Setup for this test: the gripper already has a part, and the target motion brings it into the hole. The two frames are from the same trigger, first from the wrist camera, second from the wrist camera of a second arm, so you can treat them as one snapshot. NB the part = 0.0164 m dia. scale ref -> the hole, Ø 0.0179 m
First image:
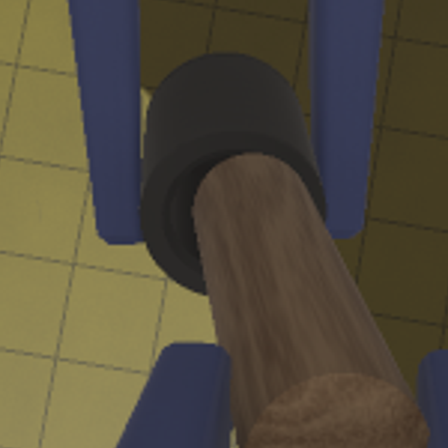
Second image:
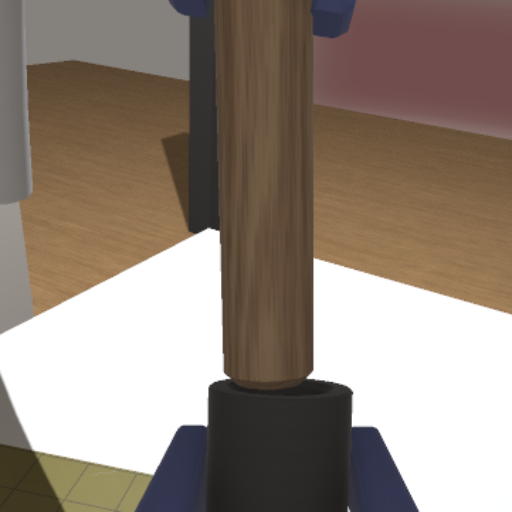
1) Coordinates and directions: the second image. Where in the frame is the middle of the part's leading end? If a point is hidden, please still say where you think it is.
x=268, y=380
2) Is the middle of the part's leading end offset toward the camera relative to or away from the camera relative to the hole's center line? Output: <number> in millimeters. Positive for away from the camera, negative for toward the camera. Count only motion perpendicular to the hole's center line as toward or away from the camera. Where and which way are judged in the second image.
-2.1
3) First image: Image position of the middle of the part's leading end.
x=250, y=206
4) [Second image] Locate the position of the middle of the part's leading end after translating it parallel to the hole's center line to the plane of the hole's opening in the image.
x=268, y=387
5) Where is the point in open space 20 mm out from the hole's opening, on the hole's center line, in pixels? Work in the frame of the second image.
x=284, y=279
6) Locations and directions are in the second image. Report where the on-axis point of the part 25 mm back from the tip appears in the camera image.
x=266, y=243
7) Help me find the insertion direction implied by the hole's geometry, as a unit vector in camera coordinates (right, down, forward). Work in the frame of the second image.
[-0.03, 1.00, 0.05]
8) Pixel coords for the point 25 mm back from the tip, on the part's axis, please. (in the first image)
x=269, y=261
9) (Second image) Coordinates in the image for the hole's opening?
x=280, y=386
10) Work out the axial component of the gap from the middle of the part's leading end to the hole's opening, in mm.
1.4
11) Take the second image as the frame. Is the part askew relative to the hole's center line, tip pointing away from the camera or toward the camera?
Away
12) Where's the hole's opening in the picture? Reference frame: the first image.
x=233, y=216
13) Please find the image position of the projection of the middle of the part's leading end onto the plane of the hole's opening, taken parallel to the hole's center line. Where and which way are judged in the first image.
x=249, y=202
